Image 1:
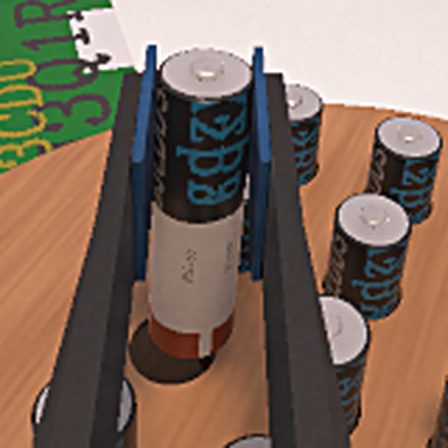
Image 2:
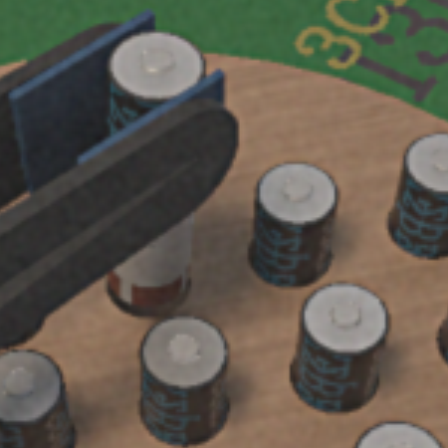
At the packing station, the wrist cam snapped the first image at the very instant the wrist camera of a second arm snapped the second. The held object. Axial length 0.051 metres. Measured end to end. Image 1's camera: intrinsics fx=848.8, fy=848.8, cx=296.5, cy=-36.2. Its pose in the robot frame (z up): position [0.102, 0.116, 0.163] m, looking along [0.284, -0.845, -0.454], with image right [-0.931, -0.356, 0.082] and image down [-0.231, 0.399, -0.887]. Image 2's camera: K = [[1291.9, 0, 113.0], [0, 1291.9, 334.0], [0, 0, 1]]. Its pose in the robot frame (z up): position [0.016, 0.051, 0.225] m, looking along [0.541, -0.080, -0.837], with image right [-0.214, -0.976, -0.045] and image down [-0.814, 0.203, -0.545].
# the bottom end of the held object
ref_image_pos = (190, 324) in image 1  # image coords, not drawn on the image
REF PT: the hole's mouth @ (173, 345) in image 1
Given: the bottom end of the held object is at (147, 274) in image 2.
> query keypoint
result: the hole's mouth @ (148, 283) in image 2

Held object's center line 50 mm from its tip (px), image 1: (206, 72)
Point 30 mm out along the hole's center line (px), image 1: (176, 216)
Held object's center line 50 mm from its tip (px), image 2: (156, 64)
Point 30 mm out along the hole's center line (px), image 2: (144, 176)
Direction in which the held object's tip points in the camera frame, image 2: [0.00, 0.56, 0.83]
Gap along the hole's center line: 7.9 mm
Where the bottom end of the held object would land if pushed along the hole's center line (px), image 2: (148, 299)
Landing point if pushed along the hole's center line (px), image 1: (189, 356)

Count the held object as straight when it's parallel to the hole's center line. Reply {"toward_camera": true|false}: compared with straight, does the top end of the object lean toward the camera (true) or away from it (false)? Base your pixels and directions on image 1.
{"toward_camera": false}

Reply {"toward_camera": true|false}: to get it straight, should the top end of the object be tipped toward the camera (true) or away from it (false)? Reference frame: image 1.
{"toward_camera": true}

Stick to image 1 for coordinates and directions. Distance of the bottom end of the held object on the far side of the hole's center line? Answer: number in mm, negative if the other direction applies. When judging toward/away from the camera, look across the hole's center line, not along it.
-2.3

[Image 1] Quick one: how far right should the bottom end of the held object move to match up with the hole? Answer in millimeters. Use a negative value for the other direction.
-2.8

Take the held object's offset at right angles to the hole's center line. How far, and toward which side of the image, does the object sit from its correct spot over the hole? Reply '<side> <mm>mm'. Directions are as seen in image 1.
right 2.8mm
